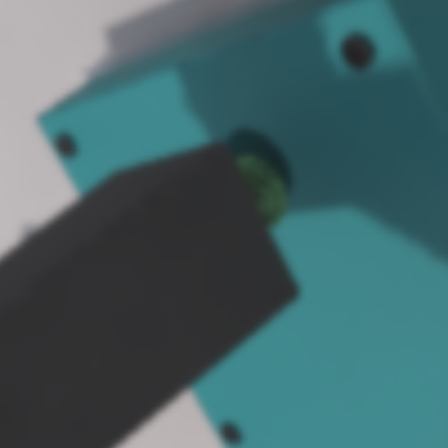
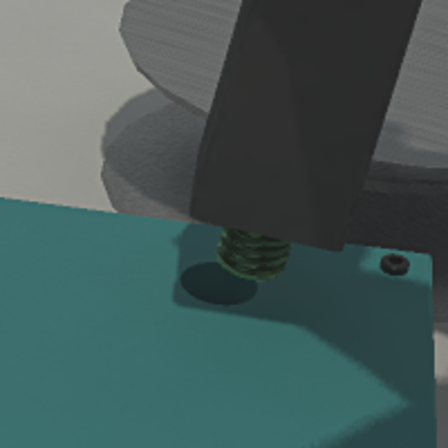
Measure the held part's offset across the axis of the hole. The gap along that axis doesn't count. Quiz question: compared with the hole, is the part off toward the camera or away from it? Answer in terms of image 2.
Toward it
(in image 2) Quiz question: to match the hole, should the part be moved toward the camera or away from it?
Away from it
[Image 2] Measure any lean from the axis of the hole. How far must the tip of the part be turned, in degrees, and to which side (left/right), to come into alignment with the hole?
6 degrees, right
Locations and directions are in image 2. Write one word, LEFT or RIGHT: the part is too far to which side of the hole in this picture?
RIGHT
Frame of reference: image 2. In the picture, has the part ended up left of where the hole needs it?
No
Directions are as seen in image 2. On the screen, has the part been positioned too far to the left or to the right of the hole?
It has been positioned too far to the right.
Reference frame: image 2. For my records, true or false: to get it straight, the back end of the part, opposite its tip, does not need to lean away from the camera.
True
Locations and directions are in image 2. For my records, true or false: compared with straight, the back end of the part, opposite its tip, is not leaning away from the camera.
False
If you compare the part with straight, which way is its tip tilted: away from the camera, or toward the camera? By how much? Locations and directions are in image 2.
Toward the camera, 2 degrees
